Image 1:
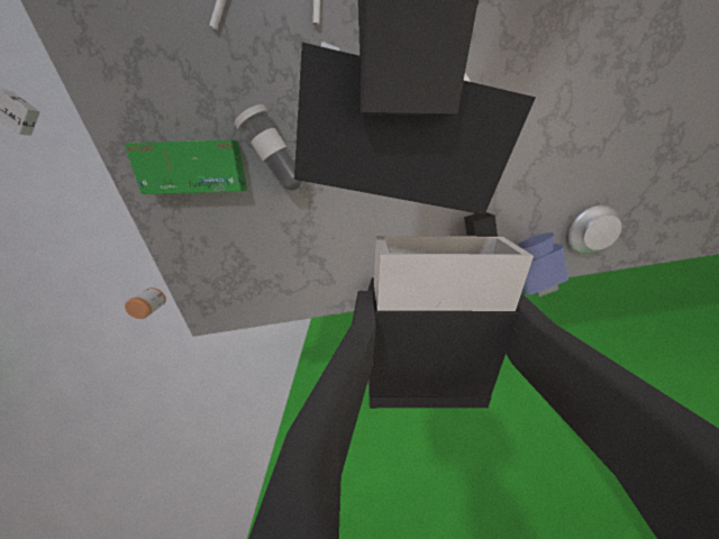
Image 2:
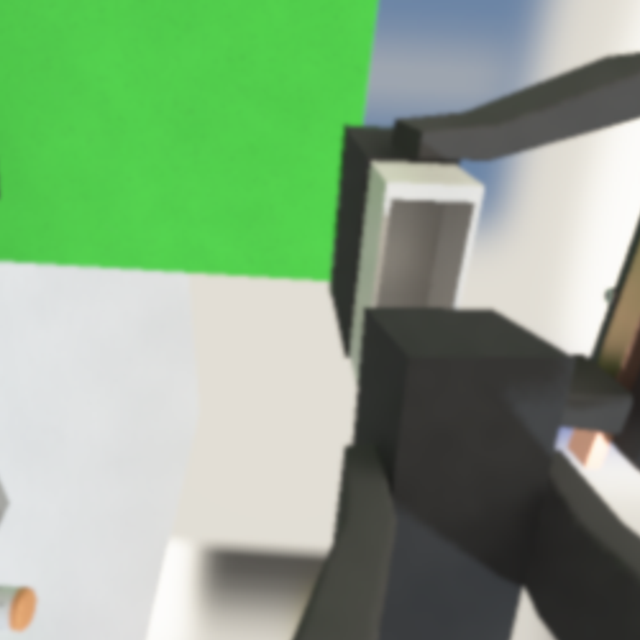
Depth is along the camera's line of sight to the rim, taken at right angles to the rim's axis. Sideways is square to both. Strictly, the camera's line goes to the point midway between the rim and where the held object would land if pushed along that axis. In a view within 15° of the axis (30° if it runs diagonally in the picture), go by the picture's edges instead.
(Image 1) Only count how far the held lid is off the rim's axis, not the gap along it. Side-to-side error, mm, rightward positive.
-21 mm

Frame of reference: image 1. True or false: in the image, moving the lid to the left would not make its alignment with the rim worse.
False

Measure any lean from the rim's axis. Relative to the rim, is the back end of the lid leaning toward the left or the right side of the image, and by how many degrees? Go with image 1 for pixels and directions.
Toward the right side, 10 degrees

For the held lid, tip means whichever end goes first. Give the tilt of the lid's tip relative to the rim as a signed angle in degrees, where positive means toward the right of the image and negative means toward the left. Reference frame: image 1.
-10°

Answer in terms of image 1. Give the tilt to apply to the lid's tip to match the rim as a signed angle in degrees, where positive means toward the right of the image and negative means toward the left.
+10°

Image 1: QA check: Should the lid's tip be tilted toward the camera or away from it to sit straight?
The tip should be tilted 2° toward the camera.

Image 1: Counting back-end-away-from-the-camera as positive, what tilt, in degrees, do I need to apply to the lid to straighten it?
2 degrees

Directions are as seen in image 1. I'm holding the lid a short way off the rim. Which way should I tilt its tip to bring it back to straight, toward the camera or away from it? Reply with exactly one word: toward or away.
toward
